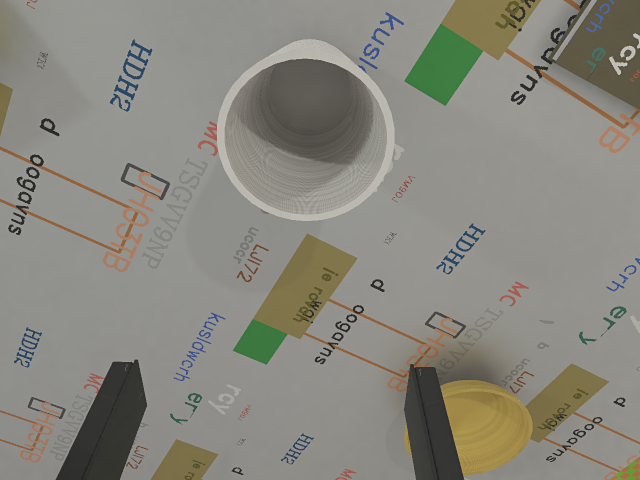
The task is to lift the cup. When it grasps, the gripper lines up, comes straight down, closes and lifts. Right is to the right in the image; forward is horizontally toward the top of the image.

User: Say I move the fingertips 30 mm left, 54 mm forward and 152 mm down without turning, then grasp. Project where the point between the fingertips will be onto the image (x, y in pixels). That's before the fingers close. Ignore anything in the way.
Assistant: [229, 50]

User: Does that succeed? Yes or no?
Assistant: No
